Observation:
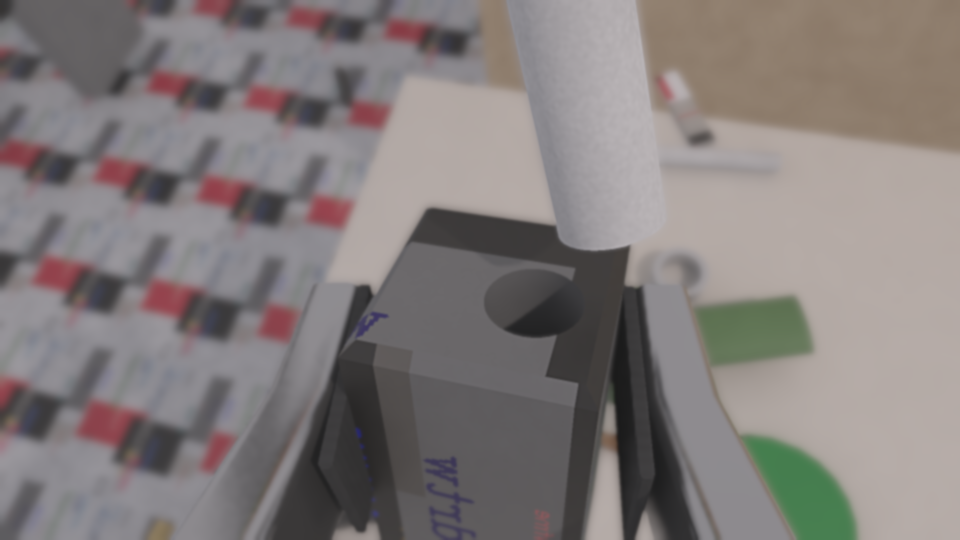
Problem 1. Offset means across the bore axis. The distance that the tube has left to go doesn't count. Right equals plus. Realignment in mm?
-8.7 mm
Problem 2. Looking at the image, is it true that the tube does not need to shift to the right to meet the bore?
Yes
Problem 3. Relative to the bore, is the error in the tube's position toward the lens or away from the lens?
Away from the lens
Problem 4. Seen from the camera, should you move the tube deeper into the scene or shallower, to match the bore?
Shallower
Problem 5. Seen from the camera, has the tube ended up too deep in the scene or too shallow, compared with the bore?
Too deep
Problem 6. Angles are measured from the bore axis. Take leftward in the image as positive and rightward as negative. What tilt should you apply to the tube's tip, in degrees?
15°
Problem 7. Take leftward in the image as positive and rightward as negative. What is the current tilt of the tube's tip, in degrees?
-15°
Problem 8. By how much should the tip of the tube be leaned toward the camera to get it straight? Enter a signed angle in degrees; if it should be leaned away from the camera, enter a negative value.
-11°
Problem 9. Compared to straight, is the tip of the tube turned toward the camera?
Yes
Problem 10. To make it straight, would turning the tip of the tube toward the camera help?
No
